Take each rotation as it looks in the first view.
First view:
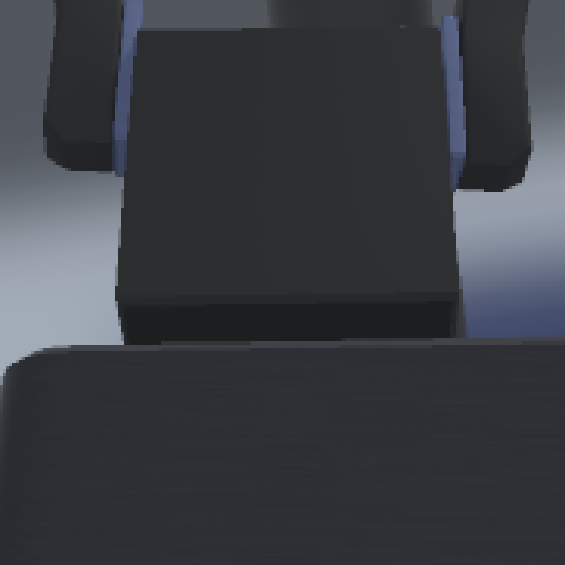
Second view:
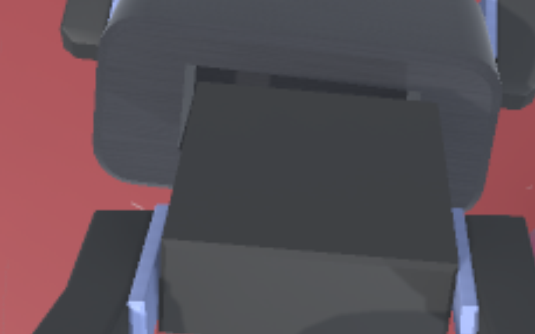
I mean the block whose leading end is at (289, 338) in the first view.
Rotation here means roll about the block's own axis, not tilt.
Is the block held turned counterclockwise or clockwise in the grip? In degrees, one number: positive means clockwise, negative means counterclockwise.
-5

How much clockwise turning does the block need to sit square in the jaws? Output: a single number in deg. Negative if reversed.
+5
